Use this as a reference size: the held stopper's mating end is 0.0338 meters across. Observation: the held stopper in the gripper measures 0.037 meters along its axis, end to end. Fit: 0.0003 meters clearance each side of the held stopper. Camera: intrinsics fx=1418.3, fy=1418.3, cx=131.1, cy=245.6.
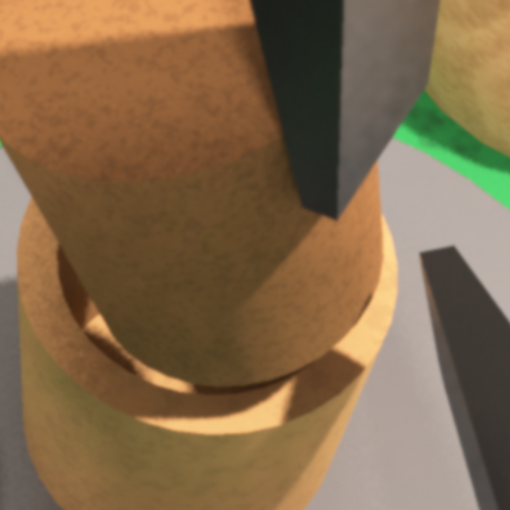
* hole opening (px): (207, 258)
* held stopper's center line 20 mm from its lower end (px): (200, 143)
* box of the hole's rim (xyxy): [57, 136, 357, 394]
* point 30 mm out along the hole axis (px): (236, 98)
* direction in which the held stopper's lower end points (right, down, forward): [0.23, 0.57, 0.79]
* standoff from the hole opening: 7 mm
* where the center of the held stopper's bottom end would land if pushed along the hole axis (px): (229, 287)
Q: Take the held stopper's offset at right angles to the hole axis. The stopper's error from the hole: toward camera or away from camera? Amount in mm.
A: Toward camera, 3 mm.
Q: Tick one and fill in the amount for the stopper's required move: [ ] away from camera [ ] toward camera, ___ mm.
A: Away from camera, 3 mm
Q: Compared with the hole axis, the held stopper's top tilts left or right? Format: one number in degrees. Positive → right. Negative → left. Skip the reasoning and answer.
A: -17
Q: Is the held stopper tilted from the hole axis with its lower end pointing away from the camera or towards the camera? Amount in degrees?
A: 1 degree towards
